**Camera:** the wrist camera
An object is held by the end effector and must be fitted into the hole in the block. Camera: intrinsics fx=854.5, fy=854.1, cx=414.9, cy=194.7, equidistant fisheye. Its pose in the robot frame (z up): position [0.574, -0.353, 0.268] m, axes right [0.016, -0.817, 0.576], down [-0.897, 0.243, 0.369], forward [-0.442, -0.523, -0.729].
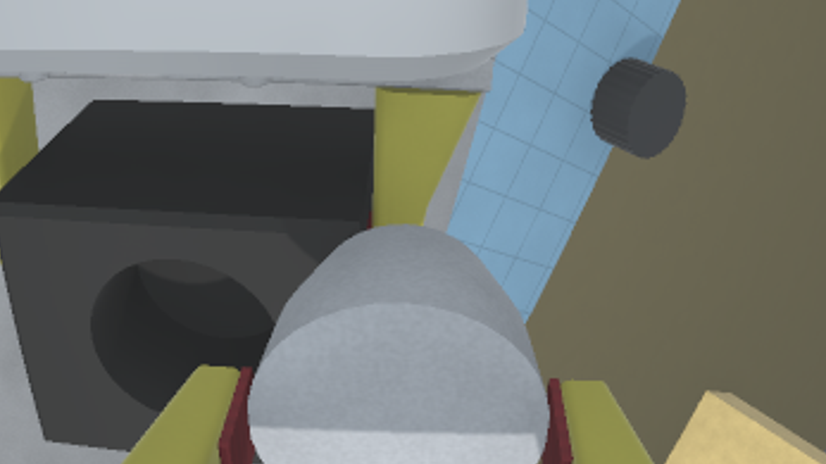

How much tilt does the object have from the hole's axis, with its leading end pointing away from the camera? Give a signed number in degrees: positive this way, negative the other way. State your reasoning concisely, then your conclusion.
Leading end at (403, 304)
20 mm back along its center line: (399, 392)
If it were straight, that would be at (398, 392)
The difference has a component of 0.2 px away from the camera
At about 6.35 px/mm, that's 0.2 / 6.35 = 0.0 mm
Its tail end leans asin(0.0 / 20) = 0° that way
Final answer: 0

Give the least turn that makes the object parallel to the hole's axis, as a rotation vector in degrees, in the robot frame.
[-1, 0, 0]

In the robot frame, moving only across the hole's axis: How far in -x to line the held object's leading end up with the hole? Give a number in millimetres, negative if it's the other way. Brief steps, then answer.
Move right ≈ -31.3 mm, along [-0.28, -0.77, 0.57]
Move away from the camera ≈ 27.7 mm, along [-0.96, 0.23, -0.16]
x: -31.3 × -0.28 + 27.7 × -0.96 = -17.8 mm
Final answer: 17.8

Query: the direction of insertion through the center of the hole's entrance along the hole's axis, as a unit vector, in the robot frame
[-0.01, -0.60, -0.80]

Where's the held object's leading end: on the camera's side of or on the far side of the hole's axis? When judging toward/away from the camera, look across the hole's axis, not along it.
Camera's side

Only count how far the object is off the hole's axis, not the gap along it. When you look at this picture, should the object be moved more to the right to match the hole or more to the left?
left

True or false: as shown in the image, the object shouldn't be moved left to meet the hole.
False

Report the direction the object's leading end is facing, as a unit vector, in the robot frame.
[0.00, -0.59, -0.81]
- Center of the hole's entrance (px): (184, 345)
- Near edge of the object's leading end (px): (431, 228)
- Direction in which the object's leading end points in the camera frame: [0.02, -0.44, 0.90]
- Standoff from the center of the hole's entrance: 11.9 mm
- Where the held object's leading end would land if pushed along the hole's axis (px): (406, 262)
